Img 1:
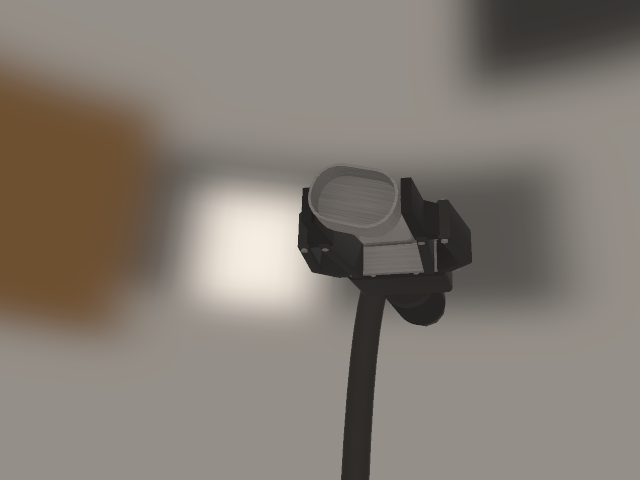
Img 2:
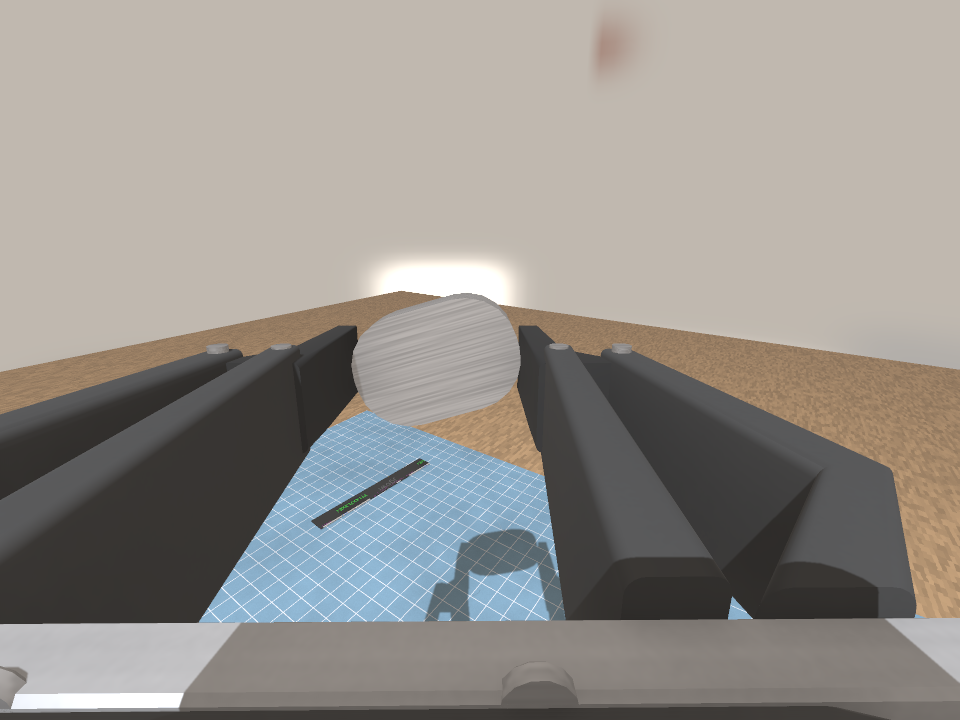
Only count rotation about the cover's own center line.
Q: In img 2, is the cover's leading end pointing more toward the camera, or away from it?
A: away

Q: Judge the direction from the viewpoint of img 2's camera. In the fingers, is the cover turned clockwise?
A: no

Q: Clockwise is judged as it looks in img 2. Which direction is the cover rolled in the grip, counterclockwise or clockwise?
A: counterclockwise

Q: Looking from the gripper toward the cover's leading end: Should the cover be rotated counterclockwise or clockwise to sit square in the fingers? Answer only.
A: clockwise
